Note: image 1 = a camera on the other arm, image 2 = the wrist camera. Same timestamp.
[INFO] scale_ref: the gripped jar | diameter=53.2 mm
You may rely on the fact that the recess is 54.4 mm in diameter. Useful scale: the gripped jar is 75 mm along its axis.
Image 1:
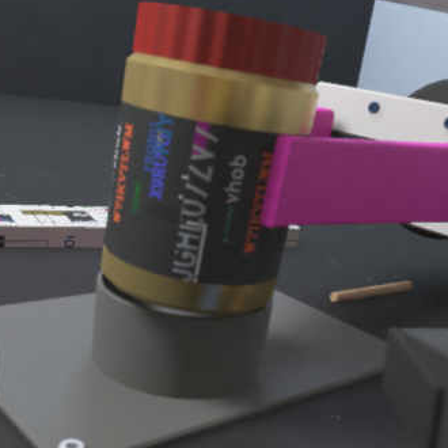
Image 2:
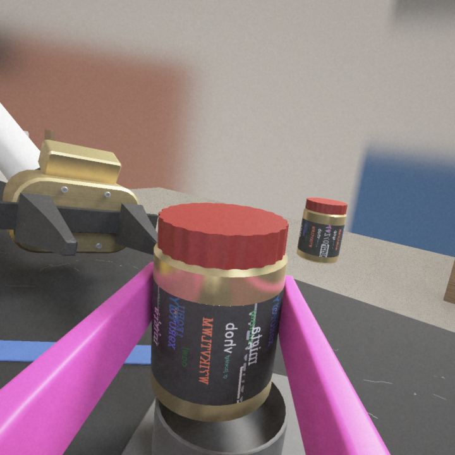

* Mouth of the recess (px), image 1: (186, 284)
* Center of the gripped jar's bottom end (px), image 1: (186, 282)
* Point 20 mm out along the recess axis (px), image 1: (193, 224)
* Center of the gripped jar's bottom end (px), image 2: (211, 378)
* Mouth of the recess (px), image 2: (222, 398)
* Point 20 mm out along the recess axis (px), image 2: (227, 357)
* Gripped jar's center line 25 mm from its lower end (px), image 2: (214, 328)
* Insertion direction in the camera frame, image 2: [-0.11, 0.96, 0.24]
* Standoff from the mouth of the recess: 3.7 mm
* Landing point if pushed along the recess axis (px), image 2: (210, 385)
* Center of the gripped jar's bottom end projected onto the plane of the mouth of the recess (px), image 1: (185, 294)
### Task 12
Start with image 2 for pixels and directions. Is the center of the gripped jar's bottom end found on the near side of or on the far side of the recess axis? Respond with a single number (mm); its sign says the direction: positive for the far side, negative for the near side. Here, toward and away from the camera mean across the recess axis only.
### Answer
+6.9
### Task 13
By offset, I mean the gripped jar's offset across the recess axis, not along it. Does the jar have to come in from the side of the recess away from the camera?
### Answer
Yes
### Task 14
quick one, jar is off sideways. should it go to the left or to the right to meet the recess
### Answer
to the right
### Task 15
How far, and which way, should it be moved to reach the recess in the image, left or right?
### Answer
6.1 mm right
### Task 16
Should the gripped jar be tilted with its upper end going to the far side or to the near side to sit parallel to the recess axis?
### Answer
Far side
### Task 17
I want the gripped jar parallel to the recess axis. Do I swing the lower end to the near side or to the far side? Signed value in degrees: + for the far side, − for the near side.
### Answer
-2
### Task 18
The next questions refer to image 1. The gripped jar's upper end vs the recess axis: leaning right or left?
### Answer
Right
